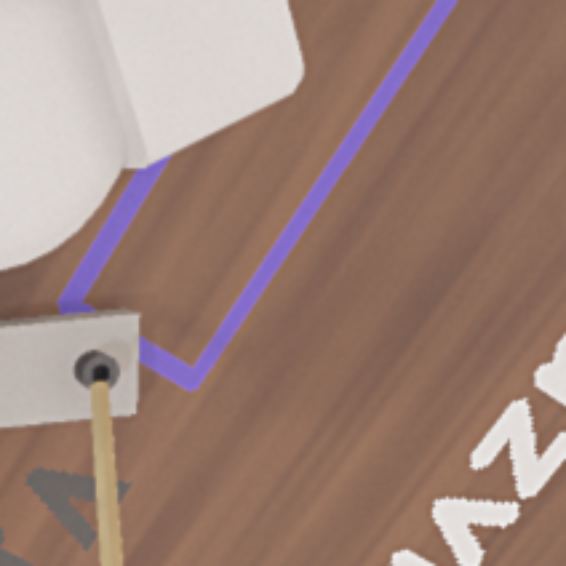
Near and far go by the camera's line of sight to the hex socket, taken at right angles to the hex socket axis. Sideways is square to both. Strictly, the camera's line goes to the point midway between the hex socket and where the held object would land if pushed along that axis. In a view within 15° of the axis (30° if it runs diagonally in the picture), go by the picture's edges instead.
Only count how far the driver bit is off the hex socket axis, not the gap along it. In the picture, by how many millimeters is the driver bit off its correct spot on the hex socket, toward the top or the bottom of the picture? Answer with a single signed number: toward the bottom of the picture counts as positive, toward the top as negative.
+2.1 mm
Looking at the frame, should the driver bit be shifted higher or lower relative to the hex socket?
Higher
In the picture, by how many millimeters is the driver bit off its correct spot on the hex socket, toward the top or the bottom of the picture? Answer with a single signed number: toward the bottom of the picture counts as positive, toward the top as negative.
+2.1 mm
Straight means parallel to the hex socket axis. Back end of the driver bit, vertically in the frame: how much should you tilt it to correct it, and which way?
33.8°, up
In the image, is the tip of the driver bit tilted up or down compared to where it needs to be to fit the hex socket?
up
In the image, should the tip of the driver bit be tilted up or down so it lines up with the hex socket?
down
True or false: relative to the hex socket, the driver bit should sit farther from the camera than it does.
True
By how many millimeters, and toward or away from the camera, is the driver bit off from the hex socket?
3.2 mm toward the camera.
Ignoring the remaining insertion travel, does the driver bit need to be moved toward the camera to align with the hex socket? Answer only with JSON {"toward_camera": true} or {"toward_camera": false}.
{"toward_camera": false}
